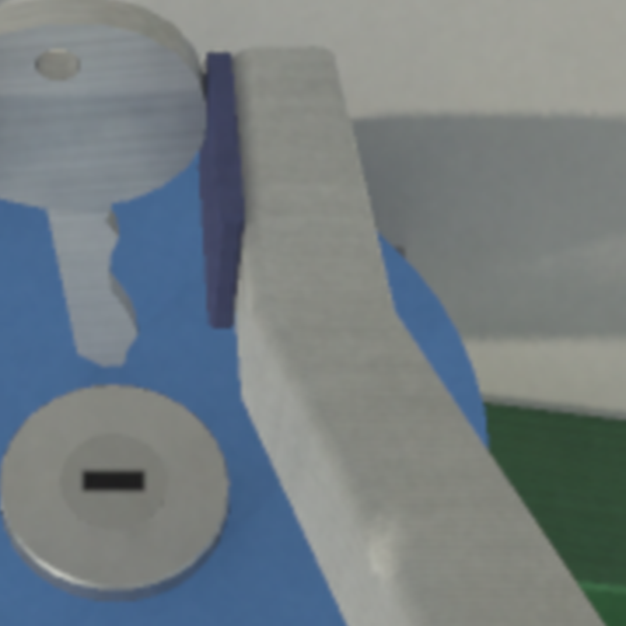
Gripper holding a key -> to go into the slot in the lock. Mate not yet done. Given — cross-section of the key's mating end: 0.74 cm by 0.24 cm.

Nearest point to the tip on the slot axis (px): [113, 376]
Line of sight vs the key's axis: 33.4 deg
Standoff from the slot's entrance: 24.2 mm
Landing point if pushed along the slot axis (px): [112, 462]

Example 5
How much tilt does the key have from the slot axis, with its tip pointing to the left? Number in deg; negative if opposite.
-5.6

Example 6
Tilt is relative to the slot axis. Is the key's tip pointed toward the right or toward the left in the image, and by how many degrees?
Toward the right, 5.6°
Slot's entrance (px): [113, 480]
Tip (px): [112, 356]
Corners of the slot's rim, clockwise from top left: [82, 470], [145, 470], [145, 491], [82, 491]

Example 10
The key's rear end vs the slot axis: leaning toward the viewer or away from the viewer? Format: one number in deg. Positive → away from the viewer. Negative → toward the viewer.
+0.2
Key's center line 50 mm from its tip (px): [57, 47]

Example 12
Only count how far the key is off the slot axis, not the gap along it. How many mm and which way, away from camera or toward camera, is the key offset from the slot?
2.6 mm away from the camera.
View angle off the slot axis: 28.4 deg
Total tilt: 5.6 deg
